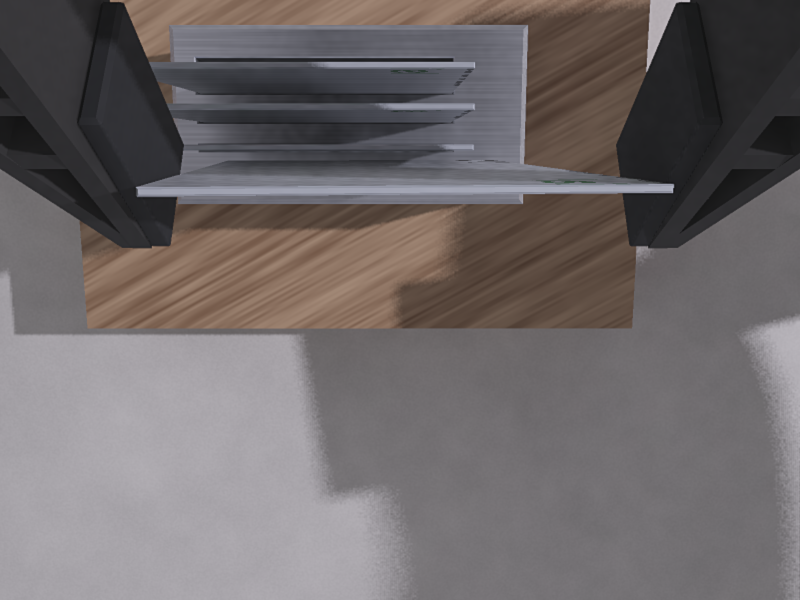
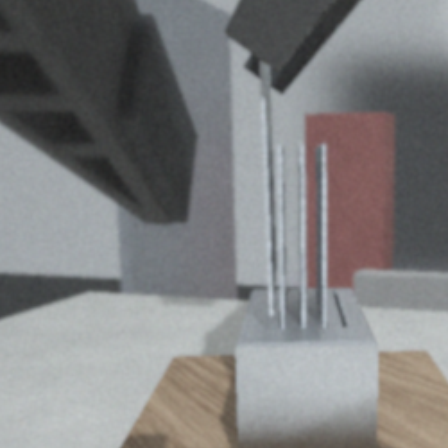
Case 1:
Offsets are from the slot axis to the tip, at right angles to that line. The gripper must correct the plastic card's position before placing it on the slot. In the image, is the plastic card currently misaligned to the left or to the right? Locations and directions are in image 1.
To the right
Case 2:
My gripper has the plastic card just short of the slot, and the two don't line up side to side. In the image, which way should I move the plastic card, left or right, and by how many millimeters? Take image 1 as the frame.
Left, 8.1 mm
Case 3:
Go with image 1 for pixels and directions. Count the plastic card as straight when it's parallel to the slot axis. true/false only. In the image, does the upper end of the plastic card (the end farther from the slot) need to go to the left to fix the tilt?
true
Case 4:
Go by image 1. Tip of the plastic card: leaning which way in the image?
Left
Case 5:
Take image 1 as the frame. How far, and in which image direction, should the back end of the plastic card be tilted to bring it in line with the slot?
6.2° to the left
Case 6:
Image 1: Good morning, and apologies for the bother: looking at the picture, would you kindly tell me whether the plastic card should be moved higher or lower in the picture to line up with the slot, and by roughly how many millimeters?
Higher, by 20.9 mm
